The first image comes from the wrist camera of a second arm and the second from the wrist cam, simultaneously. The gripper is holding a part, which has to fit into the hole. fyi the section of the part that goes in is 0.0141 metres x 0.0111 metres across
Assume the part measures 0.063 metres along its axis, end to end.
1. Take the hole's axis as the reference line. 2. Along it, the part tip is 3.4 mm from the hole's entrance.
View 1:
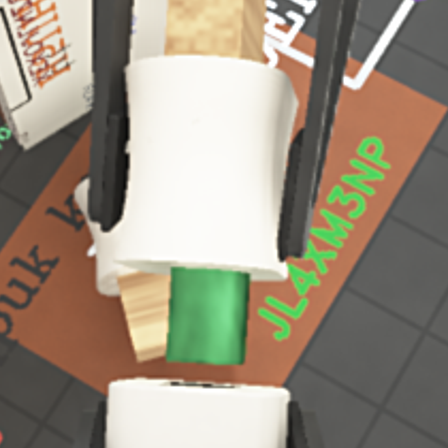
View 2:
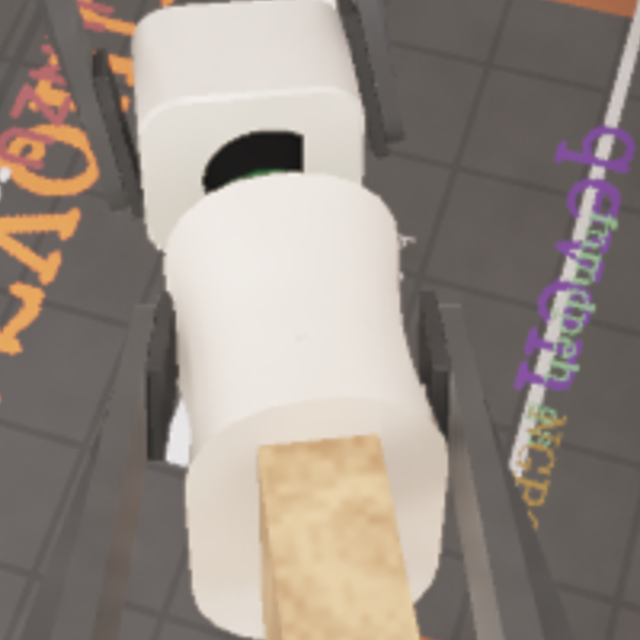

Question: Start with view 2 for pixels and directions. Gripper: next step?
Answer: Move the part 0.0023 m nearer to the camera. Then push it straight in.
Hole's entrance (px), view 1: [192, 385]
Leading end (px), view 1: [198, 362]
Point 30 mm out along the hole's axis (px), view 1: [205, 184]
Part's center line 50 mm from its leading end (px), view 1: [218, 33]
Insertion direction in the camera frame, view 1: [-0.06, 1.00, -0.02]
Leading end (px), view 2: [268, 213]
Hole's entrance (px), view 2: [266, 177]
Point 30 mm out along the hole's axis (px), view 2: [300, 387]
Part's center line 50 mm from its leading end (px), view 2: [329, 607]
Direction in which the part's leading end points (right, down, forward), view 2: [-0.14, -0.68, 0.72]
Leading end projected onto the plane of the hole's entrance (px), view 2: [264, 192]
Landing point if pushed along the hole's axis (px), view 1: [197, 384]
